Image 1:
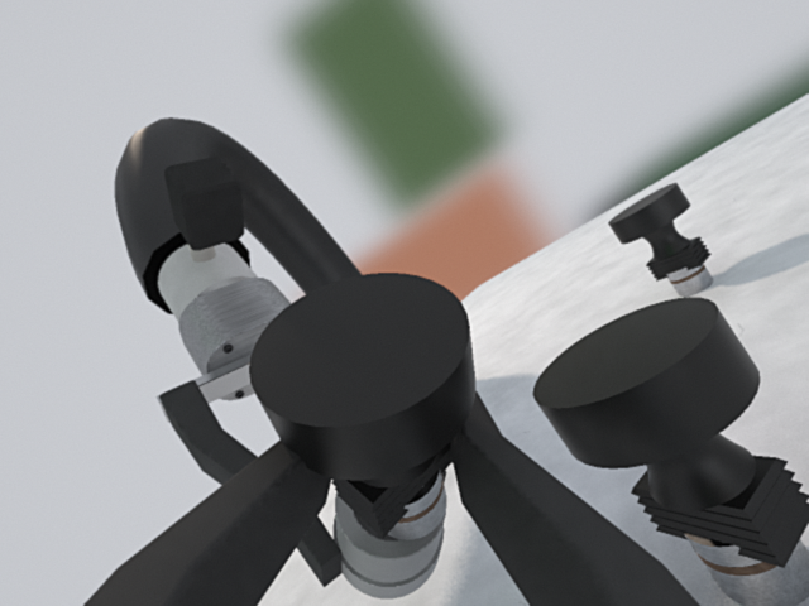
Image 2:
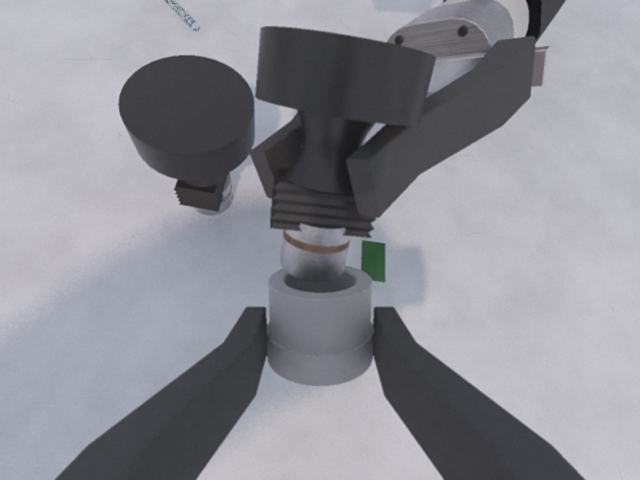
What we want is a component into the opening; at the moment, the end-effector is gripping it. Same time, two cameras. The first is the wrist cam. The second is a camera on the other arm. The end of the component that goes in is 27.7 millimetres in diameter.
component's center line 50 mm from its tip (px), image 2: (331,148)

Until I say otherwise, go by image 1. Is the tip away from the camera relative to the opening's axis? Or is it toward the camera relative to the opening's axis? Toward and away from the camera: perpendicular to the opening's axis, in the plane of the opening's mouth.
toward

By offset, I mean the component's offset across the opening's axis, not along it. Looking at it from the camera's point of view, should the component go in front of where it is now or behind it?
behind
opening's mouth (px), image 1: (391,499)
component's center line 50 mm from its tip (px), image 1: (384,418)
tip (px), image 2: (311,265)

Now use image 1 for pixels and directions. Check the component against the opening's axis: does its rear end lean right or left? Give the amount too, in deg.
left, 13°

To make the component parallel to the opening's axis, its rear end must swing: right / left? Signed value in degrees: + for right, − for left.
13

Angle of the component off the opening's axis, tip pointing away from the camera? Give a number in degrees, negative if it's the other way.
-1
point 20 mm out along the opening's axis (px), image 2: (320,231)
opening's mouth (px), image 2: (320,278)
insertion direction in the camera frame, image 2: [0.00, 0.97, 0.25]

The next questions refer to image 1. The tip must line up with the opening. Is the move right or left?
left

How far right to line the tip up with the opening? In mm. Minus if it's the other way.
-7
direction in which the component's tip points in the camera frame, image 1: [0.17, 0.78, 0.60]
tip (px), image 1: (410,503)
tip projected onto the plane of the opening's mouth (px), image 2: (311,272)
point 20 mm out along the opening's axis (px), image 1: (393,471)
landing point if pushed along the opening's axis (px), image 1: (409,507)

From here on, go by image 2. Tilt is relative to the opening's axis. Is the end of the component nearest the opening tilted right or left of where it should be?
left

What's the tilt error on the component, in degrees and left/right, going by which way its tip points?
9° left
